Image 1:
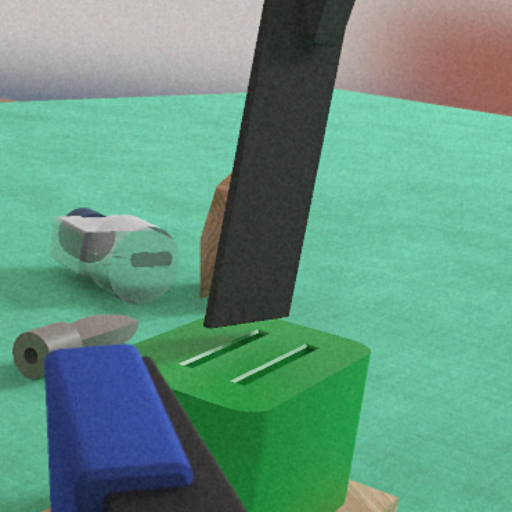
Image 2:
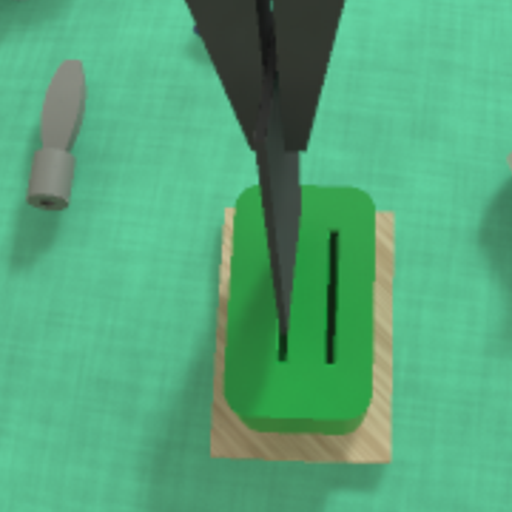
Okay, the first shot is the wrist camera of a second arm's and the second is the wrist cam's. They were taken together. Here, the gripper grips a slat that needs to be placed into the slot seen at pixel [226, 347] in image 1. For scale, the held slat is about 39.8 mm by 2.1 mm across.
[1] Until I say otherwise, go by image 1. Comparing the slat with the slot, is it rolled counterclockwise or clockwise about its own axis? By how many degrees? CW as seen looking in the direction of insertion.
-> 3.4 deg clockwise
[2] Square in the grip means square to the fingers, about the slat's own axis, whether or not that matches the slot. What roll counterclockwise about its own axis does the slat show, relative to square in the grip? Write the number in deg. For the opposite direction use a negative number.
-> -2.4
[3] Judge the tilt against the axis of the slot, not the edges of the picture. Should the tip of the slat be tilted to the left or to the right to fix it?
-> The tip should be tilted to the right.
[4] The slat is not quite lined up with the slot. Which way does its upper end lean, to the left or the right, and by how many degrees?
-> To the right, 2.6°
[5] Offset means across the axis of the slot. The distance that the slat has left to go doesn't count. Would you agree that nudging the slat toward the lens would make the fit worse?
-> No
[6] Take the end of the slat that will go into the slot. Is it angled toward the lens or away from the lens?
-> Toward the lens
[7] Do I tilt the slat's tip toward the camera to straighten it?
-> No.
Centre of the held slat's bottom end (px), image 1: (247, 321)
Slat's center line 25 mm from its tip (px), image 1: (266, 225)
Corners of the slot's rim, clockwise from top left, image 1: (181, 364), (258, 330), (267, 333), (191, 367)
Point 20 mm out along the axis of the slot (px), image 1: (237, 271)
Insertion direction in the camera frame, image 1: [-0.09, 0.97, 0.23]
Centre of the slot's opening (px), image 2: (284, 294)
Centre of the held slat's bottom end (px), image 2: (291, 269)
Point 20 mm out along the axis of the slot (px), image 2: (281, 274)
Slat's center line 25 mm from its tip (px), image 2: (288, 230)
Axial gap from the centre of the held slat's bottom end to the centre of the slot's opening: 6.3 mm
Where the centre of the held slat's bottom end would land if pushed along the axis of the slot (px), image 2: (292, 275)
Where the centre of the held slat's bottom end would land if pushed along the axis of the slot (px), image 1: (244, 345)
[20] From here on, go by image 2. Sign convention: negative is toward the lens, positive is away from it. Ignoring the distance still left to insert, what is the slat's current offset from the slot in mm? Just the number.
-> 5.4
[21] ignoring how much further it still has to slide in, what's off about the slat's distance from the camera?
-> it's too far
